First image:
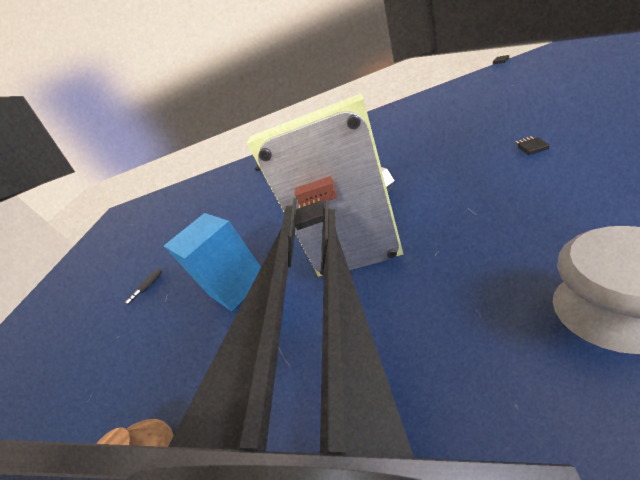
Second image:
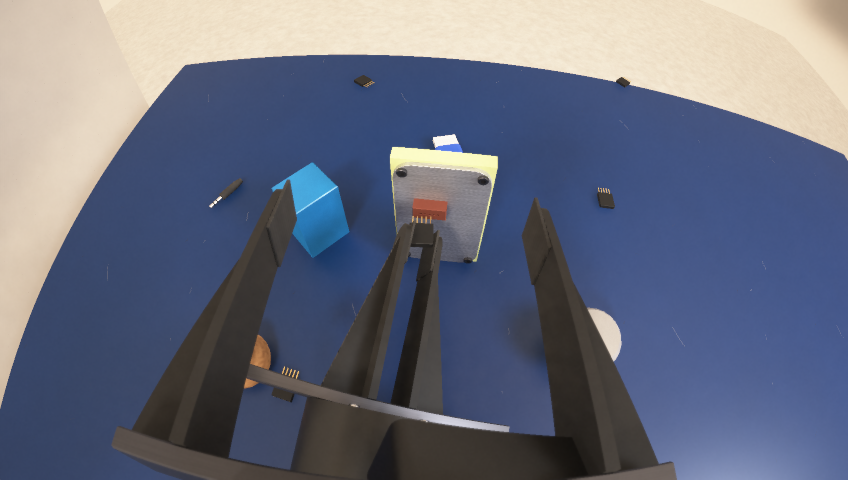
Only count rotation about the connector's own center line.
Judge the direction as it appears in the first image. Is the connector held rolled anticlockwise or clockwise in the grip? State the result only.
anticlockwise
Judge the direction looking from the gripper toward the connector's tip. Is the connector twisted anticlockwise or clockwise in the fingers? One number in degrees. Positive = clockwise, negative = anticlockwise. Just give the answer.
-25
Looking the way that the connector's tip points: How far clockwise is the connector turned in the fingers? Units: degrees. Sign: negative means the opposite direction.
-25
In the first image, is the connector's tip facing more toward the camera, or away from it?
away
